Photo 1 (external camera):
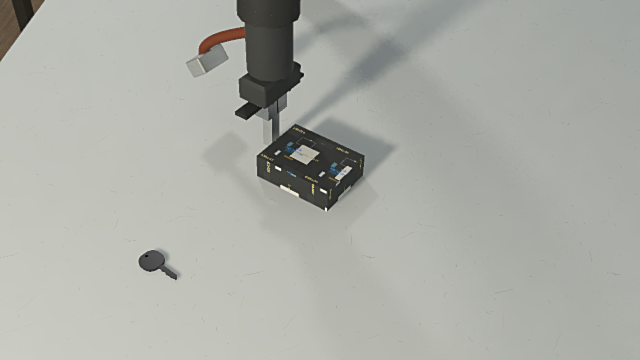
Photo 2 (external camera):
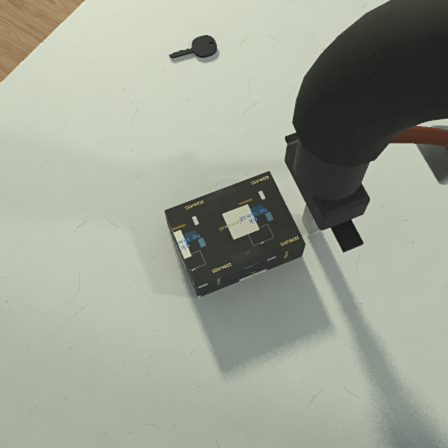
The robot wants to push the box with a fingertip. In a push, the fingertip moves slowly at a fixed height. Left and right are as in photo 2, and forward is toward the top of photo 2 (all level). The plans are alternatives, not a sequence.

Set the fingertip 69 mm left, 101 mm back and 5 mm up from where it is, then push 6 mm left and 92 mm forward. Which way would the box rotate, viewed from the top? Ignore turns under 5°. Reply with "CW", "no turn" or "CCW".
no turn

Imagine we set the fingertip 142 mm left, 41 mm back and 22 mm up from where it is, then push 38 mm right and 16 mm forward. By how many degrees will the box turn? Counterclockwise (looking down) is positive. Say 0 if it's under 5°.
0

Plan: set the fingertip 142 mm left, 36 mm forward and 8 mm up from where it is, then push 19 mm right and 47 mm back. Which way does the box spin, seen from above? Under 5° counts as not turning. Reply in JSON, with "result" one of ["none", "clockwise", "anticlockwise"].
{"result": "anticlockwise"}

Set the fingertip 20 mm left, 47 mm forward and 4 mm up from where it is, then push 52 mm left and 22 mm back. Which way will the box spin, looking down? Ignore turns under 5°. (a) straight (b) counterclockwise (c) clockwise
b

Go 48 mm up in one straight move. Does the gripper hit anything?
No

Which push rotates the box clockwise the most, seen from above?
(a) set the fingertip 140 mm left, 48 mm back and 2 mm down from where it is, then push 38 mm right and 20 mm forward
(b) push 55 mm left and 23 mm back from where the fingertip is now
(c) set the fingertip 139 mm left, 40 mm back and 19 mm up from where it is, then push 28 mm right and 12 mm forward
(b)
